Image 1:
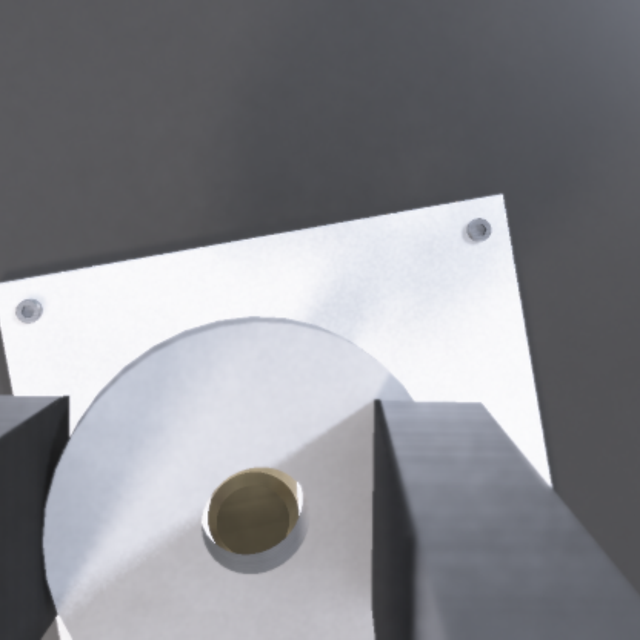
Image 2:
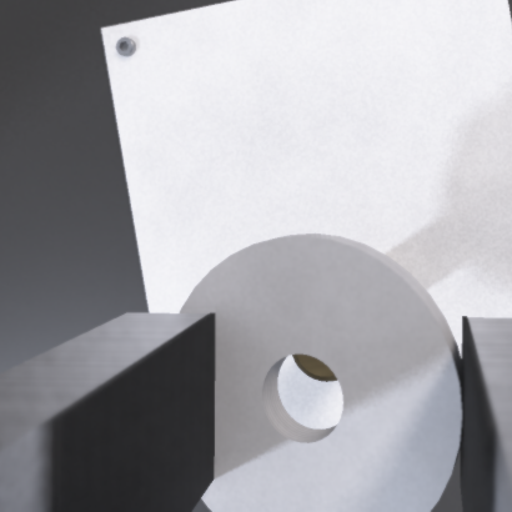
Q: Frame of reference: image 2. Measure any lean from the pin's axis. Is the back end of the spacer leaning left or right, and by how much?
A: Left, 9.1°

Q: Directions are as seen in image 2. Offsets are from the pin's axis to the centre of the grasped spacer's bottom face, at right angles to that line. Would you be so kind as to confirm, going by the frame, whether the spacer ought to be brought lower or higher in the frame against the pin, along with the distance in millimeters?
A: Higher, 4.2 mm

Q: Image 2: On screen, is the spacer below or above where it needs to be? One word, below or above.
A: below
